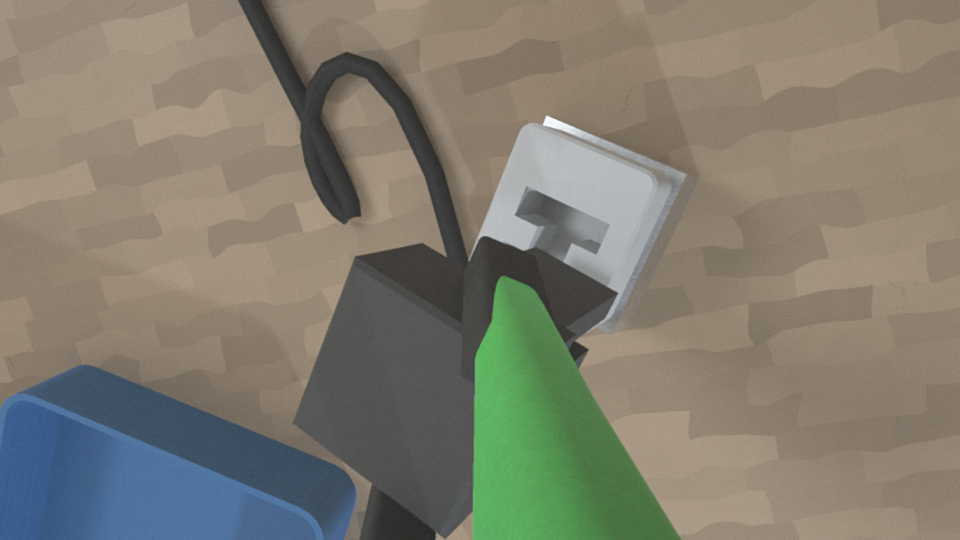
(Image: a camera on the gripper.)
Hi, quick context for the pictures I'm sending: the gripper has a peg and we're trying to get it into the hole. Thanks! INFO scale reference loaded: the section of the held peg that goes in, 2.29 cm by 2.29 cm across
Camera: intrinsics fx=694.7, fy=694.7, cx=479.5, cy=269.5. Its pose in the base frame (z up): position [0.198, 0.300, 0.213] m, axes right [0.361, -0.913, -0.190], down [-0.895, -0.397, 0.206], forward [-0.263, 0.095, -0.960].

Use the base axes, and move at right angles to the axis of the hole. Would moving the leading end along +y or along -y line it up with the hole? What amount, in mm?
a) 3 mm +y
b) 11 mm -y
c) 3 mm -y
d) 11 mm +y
d
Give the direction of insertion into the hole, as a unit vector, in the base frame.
[0.00, -0.26, -0.97]
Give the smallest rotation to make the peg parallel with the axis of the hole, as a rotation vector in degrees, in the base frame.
[0, 2, -1]
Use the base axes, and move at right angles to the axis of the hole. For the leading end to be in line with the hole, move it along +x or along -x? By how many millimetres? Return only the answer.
11 mm +x
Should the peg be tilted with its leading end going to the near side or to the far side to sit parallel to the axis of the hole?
Far side
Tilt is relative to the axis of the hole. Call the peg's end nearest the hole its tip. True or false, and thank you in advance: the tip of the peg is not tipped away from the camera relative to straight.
True
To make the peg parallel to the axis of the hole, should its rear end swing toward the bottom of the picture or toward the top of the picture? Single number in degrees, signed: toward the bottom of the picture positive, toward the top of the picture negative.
-2
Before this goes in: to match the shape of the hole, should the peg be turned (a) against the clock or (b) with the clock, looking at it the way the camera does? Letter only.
a
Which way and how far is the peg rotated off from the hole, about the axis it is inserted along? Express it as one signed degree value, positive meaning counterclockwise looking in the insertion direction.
-3°
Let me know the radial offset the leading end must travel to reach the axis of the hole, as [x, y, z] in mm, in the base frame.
[10.8, 10.6, -2.8]
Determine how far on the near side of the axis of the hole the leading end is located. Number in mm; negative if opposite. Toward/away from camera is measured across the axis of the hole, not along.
0
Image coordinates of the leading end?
[556, 310]
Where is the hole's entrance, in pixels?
[548, 247]
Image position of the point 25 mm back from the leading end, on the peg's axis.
[516, 332]
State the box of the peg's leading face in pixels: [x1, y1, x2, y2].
[503, 247, 613, 372]
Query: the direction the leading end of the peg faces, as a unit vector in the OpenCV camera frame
[0.43, -0.14, 0.89]
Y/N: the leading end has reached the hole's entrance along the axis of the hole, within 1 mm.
No
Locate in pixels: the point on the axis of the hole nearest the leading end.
[534, 250]
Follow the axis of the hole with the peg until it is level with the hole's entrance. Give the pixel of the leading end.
[569, 303]
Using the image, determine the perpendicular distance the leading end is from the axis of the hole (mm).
15
